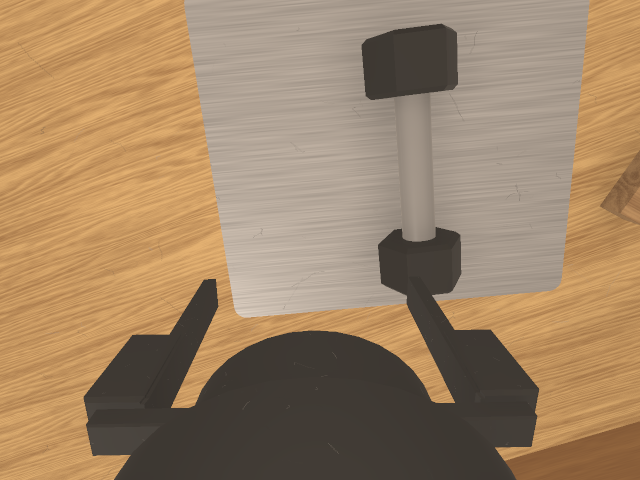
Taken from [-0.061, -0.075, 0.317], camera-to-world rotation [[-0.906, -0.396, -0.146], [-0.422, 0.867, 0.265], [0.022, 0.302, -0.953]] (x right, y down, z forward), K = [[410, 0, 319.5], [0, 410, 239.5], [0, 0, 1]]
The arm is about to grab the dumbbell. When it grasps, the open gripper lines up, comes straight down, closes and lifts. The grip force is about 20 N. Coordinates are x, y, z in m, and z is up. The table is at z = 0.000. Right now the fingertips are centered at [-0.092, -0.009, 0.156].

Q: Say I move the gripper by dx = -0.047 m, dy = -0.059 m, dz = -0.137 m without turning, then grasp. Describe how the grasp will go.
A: It's held firmly, and lifts cleanly.

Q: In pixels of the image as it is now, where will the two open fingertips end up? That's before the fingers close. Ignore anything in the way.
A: [348, 168] and [459, 167]

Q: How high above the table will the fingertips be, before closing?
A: 0.020 m

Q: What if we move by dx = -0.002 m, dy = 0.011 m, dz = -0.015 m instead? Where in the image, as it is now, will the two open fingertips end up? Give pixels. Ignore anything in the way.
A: [219, 299] and [391, 297]

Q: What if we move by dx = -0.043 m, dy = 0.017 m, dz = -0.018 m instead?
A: [294, 338] and [457, 336]

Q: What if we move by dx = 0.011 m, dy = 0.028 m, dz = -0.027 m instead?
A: [189, 308] and [349, 306]

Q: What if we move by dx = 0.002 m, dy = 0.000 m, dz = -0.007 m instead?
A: [216, 282] and [398, 280]

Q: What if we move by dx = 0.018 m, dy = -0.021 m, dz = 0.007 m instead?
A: [190, 237] and [397, 235]

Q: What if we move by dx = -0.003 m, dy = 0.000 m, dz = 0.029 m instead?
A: [209, 329] and [432, 326]

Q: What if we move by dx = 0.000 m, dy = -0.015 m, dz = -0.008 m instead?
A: [233, 255] and [418, 253]

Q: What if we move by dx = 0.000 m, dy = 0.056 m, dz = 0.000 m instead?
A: [175, 393] and [350, 389]
